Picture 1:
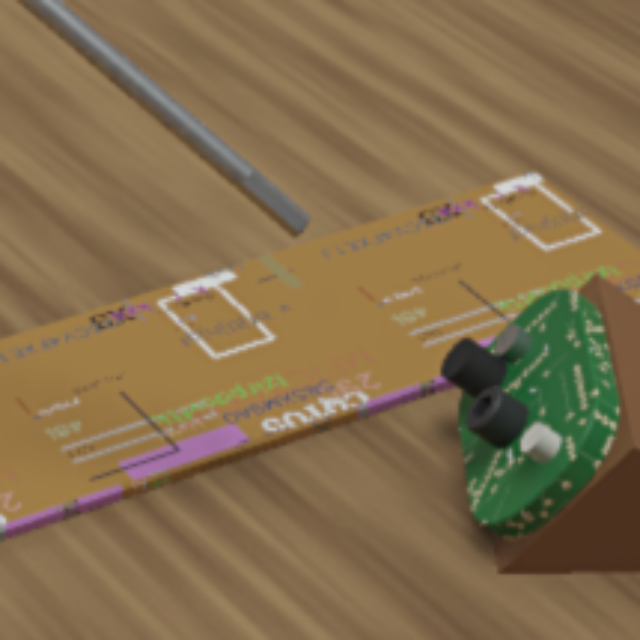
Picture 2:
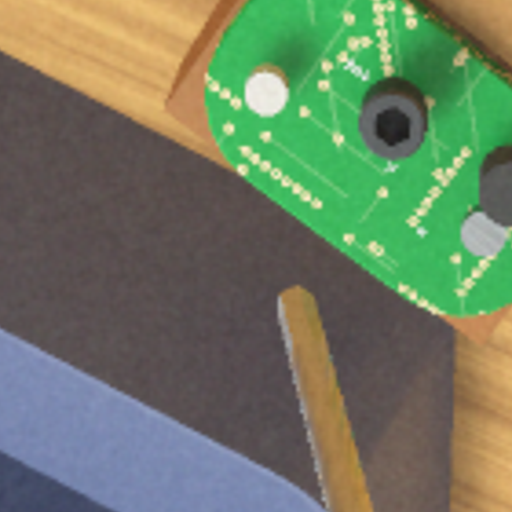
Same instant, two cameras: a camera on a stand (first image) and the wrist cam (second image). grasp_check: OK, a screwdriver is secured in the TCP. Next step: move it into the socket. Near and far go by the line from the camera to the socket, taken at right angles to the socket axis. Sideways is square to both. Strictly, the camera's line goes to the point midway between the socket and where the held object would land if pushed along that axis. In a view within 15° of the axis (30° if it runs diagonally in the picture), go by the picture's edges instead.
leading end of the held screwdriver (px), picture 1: [303, 228]
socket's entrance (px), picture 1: [481, 407]
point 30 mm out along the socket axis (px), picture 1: [311, 293]
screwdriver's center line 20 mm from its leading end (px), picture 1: [186, 128]
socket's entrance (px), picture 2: [392, 126]
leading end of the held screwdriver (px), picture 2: [295, 302]
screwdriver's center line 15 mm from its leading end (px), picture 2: [317, 387]
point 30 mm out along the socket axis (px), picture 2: [383, 220]
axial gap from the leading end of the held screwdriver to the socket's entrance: 38.6 mm
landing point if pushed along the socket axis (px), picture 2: [318, 172]
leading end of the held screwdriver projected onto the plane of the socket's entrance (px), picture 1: [526, 379]
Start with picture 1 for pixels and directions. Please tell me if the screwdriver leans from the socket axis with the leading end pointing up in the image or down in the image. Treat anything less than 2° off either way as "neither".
down
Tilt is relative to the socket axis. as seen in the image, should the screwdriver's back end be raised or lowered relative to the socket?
it should be lowered.
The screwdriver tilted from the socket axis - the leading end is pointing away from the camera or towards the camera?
towards
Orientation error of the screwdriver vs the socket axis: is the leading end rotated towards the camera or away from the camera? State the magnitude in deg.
13° towards
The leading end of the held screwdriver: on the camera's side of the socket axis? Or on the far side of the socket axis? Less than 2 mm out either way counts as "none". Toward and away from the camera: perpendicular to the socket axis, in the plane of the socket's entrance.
camera's side
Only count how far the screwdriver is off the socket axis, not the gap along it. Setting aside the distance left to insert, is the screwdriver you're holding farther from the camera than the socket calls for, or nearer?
Nearer
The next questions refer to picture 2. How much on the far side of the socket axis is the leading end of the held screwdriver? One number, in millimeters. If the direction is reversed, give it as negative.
6.0
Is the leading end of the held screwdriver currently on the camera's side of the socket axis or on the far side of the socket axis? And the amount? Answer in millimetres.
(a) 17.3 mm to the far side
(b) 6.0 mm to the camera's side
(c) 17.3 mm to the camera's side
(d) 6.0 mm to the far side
d
